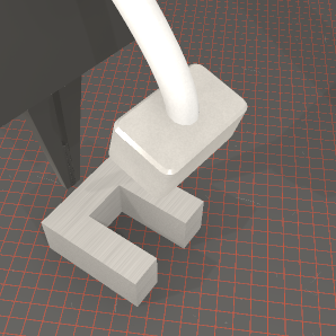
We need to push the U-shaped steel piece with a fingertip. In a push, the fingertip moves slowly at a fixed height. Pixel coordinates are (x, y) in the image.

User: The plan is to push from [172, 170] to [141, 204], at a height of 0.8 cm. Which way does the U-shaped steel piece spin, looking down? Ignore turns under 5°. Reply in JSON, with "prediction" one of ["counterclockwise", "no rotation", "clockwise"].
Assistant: {"prediction": "no rotation"}
